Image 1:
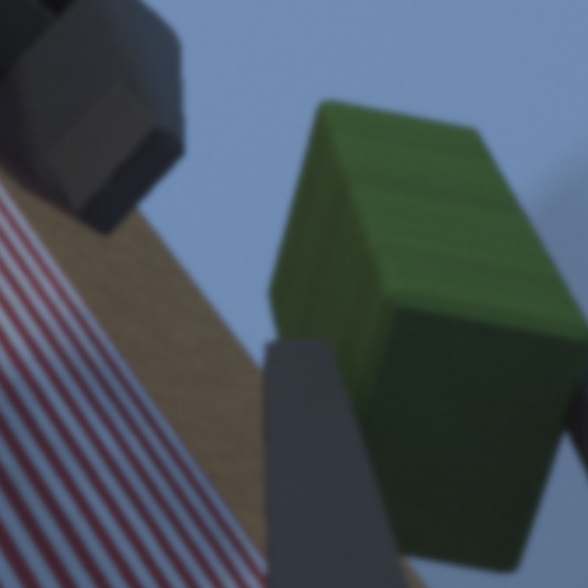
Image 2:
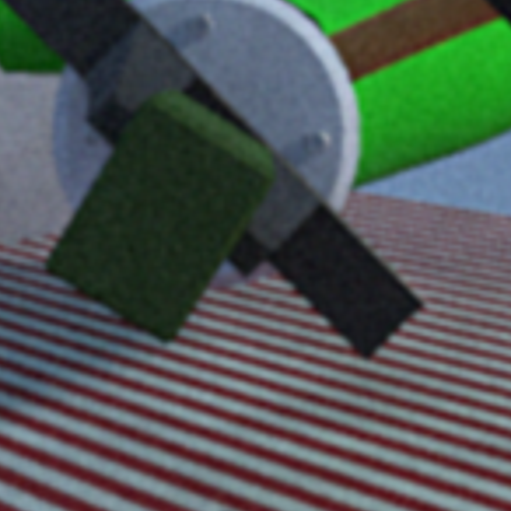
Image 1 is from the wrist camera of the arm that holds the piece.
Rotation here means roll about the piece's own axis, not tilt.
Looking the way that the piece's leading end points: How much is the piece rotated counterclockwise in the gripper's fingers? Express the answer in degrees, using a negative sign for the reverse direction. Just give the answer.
-13

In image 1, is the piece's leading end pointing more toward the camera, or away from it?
away
